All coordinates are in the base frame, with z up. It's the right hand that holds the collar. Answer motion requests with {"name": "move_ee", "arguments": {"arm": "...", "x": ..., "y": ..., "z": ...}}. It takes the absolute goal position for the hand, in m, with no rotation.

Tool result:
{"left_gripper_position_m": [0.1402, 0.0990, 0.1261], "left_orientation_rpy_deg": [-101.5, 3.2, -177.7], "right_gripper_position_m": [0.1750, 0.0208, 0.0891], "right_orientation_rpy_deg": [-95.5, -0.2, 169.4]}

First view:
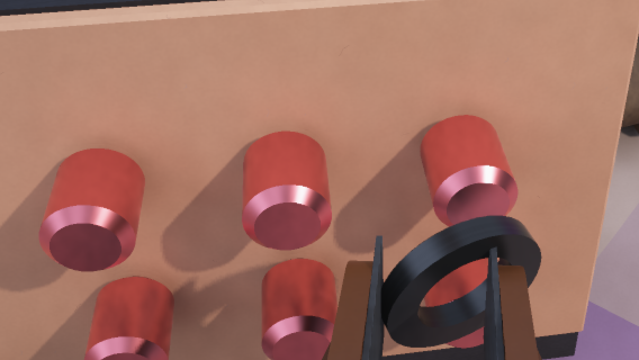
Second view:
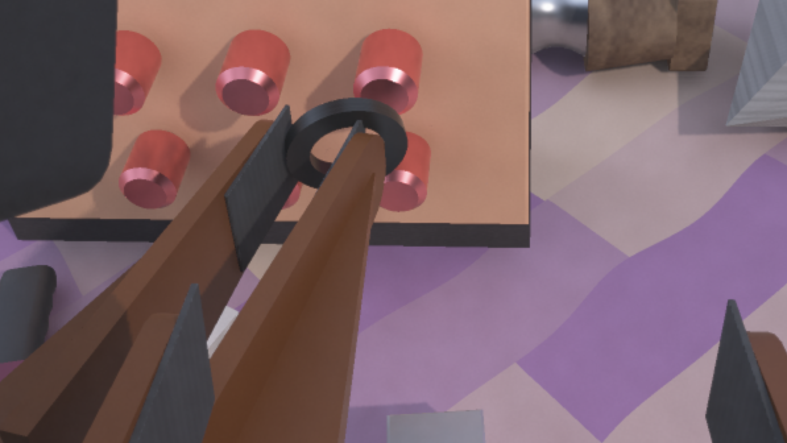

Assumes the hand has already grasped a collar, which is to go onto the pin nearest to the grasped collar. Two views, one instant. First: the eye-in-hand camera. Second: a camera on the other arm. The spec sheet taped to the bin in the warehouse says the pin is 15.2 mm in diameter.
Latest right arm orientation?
[-95.5, -0.2, 169.4]

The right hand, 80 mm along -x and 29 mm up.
{"name": "move_ee", "arguments": {"arm": "right", "x": 0.0950, "y": 0.0208, "z": 0.1181}}
